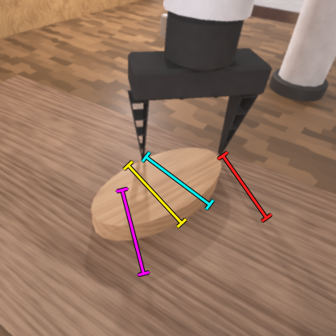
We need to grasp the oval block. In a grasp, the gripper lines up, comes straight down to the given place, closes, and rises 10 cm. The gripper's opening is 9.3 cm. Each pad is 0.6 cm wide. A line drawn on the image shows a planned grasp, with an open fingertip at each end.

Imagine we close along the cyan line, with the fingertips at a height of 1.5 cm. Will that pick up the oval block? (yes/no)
yes
